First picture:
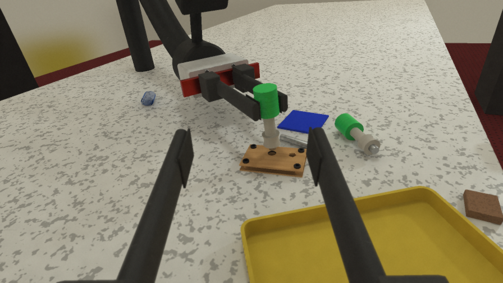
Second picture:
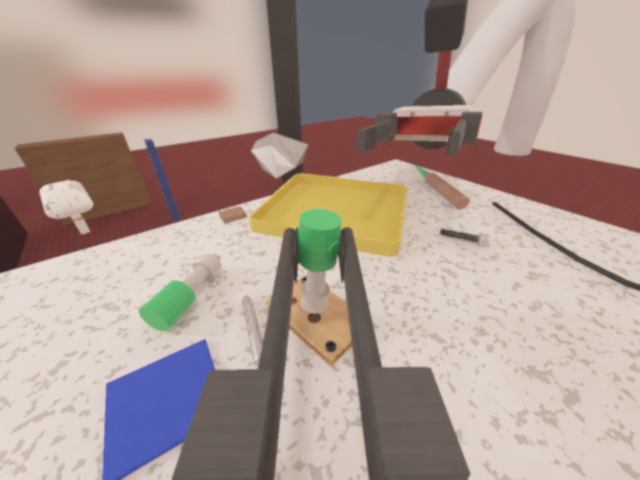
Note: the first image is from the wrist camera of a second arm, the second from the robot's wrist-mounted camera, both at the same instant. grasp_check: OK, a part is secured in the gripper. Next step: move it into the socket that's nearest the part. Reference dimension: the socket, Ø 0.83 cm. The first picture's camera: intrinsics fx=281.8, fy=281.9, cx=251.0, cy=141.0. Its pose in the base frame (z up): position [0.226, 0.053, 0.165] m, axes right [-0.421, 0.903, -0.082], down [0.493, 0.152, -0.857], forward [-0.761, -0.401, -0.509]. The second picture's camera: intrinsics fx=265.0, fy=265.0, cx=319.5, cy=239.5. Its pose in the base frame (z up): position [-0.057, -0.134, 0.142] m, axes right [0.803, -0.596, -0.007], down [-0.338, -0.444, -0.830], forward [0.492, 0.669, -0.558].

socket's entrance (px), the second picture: [314, 317]
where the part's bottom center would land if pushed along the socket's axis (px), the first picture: [272, 153]

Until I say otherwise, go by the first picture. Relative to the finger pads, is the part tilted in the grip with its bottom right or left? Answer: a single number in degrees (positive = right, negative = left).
4

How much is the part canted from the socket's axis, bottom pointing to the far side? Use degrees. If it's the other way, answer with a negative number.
2

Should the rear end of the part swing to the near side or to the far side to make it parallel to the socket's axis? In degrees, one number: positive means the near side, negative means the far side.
-2
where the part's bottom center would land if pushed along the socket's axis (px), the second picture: [314, 315]
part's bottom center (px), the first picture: [272, 148]
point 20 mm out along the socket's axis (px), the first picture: [271, 136]
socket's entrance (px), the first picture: [271, 153]
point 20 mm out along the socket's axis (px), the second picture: [313, 295]
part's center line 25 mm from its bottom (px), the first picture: [269, 126]

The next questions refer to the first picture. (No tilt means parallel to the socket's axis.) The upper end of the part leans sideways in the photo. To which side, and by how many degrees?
Left, 3°

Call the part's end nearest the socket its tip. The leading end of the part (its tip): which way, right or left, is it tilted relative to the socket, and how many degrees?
Right, 3°
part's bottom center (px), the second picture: [313, 308]
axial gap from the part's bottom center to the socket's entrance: 6.3 mm
